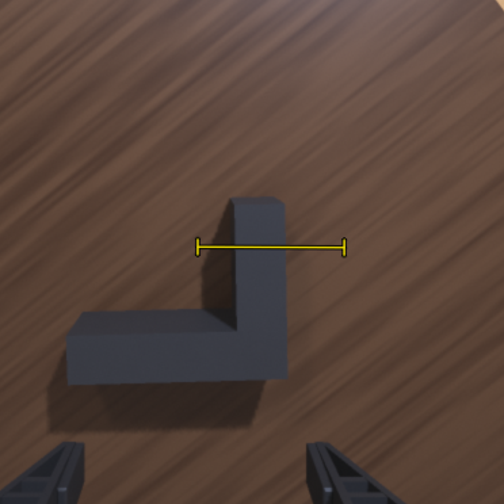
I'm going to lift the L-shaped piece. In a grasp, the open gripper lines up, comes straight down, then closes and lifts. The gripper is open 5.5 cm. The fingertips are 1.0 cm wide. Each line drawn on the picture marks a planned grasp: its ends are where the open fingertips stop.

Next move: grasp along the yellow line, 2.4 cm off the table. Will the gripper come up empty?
No
